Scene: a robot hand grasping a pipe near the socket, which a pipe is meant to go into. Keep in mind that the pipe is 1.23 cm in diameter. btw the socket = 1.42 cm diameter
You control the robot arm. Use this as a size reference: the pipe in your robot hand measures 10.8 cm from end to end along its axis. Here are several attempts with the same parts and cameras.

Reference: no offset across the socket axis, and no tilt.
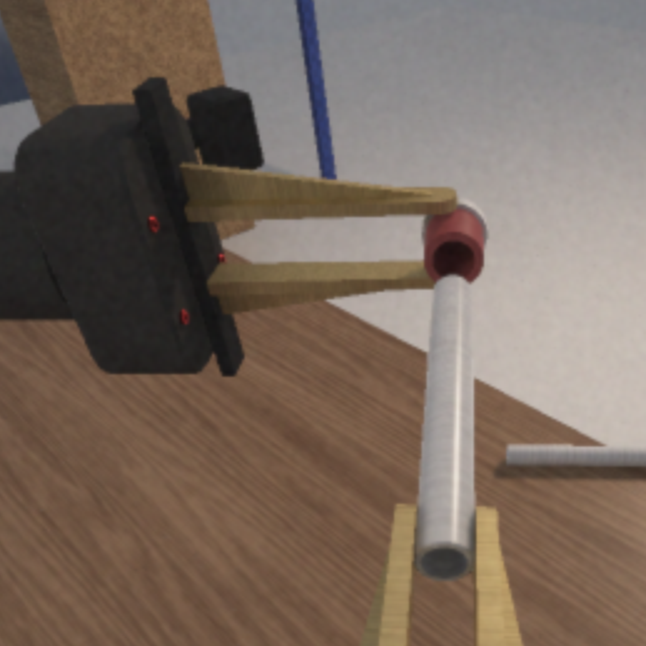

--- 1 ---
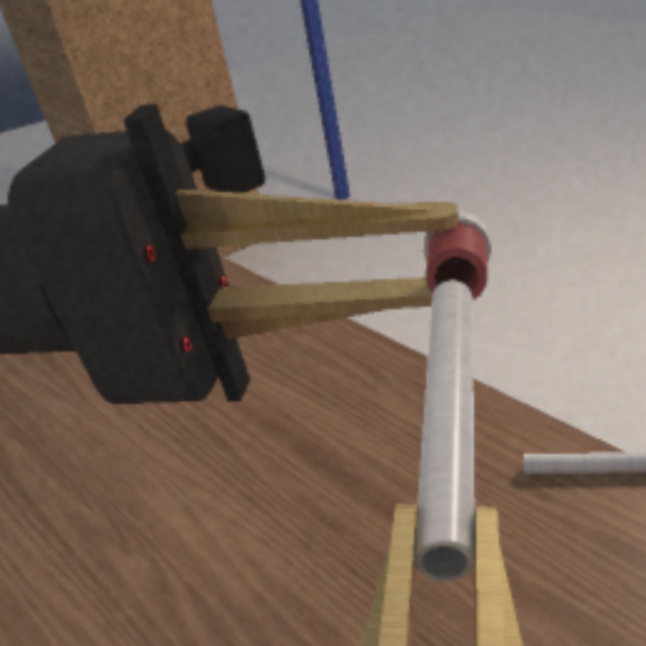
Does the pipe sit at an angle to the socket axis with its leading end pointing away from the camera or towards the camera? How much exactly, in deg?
1° away

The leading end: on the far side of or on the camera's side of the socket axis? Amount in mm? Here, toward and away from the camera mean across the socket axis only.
1 mm to the far side

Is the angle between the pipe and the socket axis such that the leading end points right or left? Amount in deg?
0°

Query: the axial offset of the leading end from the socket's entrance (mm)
12

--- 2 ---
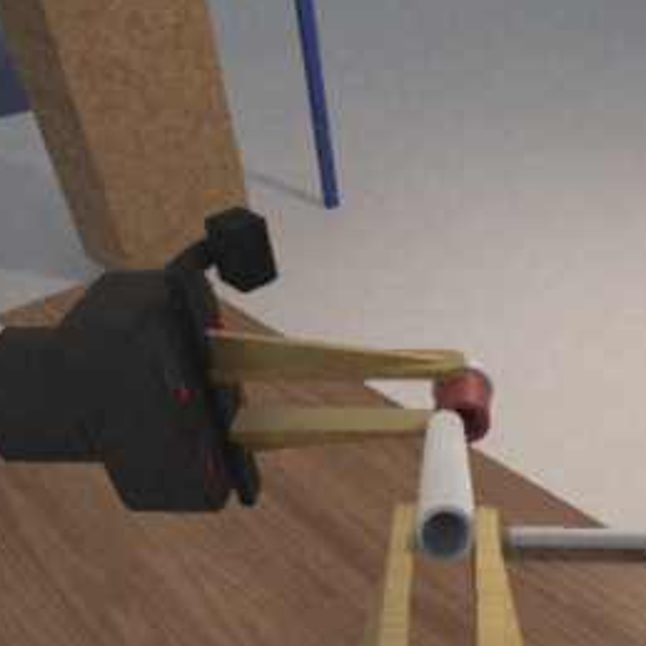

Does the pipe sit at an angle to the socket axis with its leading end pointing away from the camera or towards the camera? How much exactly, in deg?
28° away

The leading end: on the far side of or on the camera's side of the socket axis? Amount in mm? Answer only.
6 mm to the camera's side

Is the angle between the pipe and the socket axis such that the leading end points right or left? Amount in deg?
1° left

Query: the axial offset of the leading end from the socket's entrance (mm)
10

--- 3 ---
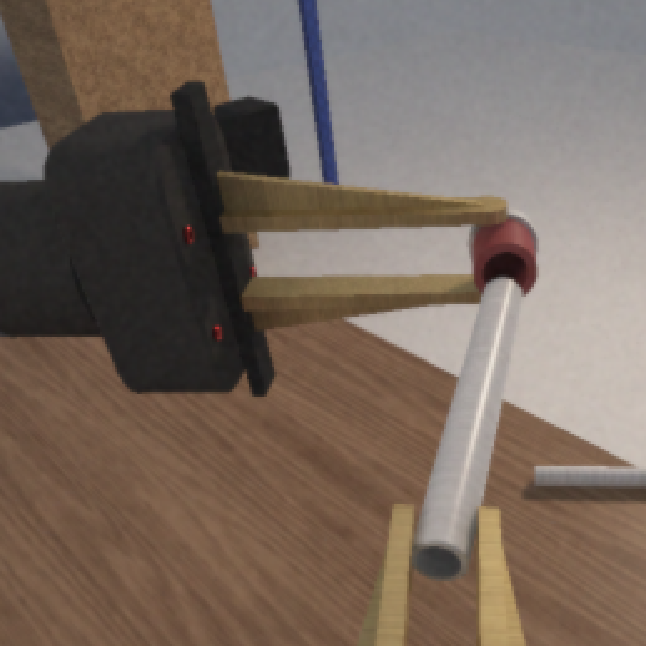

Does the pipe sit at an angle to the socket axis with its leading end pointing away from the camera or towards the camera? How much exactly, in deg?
0°

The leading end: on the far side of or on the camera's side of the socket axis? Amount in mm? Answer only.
3 mm to the far side

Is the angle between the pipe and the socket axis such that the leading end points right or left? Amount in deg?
9° right

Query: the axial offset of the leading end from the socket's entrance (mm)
8
